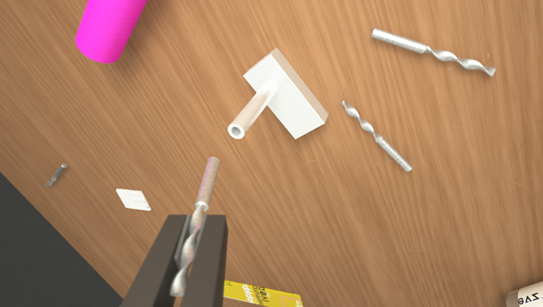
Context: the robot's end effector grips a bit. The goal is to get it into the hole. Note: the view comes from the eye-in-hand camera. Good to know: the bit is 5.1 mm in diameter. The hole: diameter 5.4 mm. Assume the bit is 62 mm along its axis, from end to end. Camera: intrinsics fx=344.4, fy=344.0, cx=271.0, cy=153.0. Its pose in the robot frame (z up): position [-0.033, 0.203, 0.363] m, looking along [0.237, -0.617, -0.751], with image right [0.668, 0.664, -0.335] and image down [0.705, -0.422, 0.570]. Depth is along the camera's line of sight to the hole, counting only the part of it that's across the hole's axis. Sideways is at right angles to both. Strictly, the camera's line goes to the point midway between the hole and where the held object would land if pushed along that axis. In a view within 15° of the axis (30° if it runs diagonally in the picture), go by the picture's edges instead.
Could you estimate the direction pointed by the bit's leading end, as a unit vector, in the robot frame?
[-0.22, -0.20, -0.95]
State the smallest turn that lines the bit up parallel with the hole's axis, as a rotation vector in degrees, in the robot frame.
[12, -13, 0]
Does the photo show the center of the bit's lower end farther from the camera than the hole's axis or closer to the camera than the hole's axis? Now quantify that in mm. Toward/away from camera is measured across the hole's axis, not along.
Farther, 0.5 mm
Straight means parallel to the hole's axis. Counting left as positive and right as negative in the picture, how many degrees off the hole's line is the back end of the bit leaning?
-15°
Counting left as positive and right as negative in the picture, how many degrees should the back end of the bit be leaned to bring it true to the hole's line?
15°
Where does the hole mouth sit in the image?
x=236, y=131
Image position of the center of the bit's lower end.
x=214, y=160
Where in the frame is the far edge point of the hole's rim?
x=233, y=134
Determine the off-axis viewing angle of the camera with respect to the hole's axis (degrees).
42 deg
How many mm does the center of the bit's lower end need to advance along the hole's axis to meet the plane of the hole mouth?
23.1 mm
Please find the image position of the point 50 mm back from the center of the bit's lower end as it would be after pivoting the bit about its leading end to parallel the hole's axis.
x=142, y=251
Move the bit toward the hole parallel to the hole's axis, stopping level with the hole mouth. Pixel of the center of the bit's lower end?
x=236, y=132
